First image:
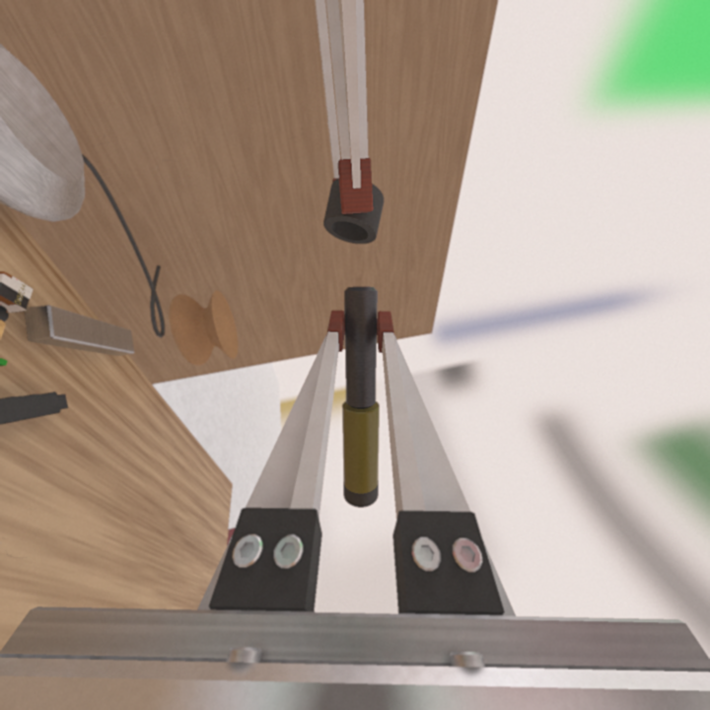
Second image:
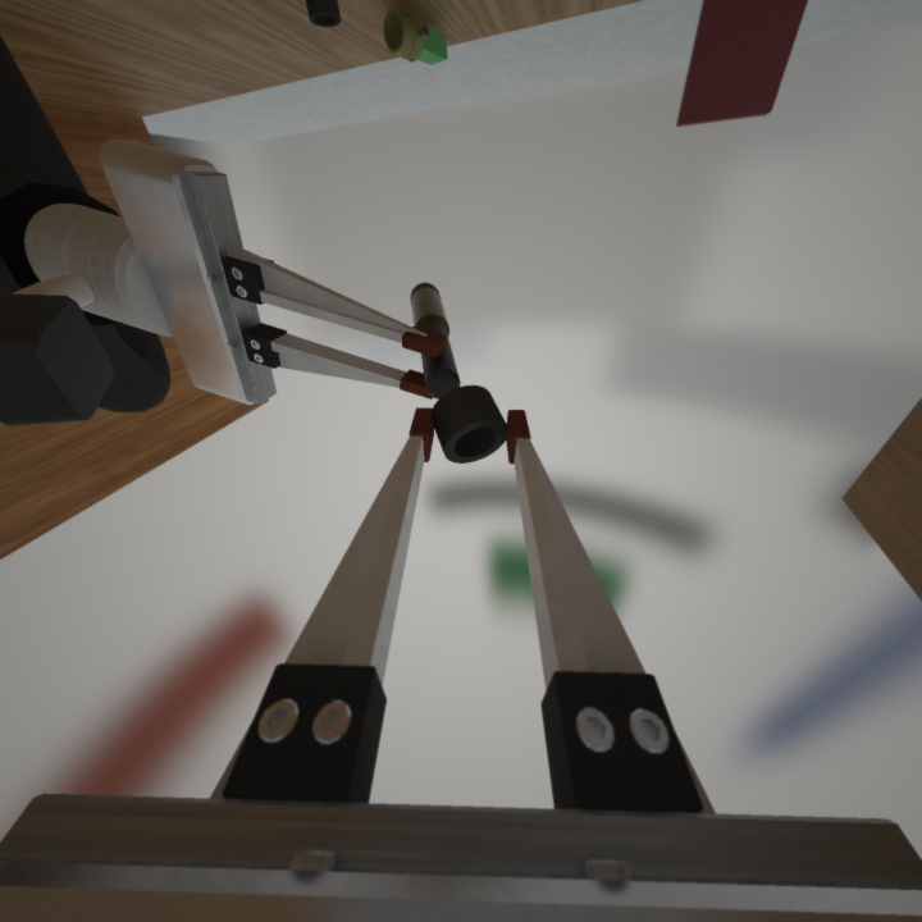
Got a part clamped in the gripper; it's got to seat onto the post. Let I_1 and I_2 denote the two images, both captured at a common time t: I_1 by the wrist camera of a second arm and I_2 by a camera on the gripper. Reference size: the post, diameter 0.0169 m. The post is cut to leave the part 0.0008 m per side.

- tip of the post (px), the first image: (360, 286)
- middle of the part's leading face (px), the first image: (349, 231)
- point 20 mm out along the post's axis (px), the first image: (360, 243)
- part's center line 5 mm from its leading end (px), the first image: (352, 221)
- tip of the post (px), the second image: (443, 386)
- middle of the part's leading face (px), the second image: (461, 409)
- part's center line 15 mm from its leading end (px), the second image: (474, 437)
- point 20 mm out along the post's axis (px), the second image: (448, 410)
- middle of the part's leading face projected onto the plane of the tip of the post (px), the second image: (453, 377)
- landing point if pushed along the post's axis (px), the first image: (350, 287)
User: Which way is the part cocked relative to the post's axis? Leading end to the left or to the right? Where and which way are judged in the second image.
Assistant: left
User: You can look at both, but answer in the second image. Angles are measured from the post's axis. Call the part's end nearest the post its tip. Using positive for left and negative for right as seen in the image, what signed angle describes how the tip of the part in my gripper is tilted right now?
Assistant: 9°
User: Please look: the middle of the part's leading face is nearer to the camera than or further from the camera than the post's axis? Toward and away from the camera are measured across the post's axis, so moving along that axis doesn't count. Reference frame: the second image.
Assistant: nearer
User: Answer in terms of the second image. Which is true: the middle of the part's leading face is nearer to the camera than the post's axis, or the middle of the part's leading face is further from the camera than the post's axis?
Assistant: nearer
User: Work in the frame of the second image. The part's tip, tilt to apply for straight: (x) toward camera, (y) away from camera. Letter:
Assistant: y
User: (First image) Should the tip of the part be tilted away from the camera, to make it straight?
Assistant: Yes
